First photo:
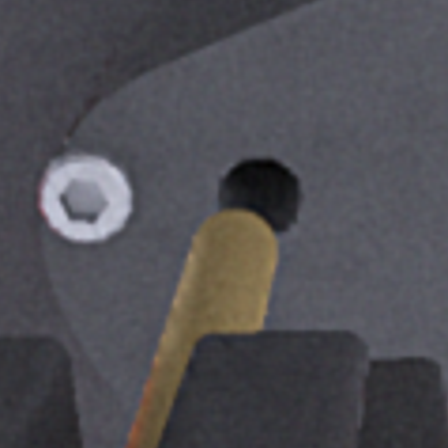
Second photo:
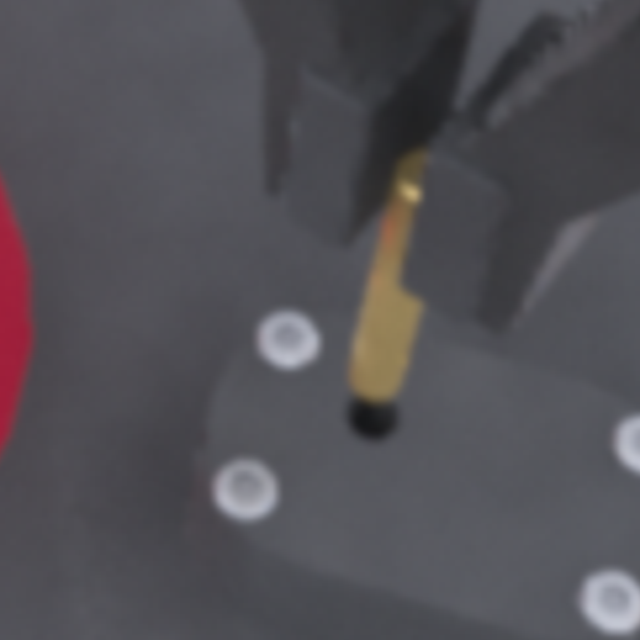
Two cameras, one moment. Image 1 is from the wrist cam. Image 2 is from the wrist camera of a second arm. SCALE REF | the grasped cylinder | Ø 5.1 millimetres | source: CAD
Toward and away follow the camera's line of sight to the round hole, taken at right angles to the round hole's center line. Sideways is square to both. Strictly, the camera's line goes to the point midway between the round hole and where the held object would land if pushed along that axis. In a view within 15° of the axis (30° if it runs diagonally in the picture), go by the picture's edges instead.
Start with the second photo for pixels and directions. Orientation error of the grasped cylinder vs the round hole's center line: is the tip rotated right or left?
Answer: Right

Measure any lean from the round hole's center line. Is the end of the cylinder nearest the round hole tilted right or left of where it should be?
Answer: right

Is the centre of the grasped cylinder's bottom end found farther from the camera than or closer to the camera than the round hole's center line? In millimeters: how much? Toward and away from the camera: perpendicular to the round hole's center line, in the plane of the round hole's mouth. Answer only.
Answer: Farther, 0.2 mm

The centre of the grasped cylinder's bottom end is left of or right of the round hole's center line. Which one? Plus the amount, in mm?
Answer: Left, 1.0 mm

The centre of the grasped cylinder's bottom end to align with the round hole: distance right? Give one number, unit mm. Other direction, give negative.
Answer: 1.0

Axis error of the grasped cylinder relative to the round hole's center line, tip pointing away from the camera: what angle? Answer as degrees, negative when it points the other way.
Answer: -1
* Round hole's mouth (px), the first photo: x=259, y=197
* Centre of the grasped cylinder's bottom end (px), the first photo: x=236, y=247
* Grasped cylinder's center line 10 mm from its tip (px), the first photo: x=216, y=320
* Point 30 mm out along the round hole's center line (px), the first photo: x=223, y=429
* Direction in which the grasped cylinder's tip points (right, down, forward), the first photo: [-0.10, -0.41, 0.91]
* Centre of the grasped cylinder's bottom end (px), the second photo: x=374, y=378
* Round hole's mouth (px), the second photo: x=372, y=415
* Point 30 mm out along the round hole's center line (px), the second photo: x=420, y=276
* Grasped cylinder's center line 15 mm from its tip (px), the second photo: x=392, y=305
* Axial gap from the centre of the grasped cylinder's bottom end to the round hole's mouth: 7.5 mm
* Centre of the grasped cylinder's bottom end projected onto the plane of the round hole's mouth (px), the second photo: x=363, y=410
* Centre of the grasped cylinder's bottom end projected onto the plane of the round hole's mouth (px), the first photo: x=244, y=200
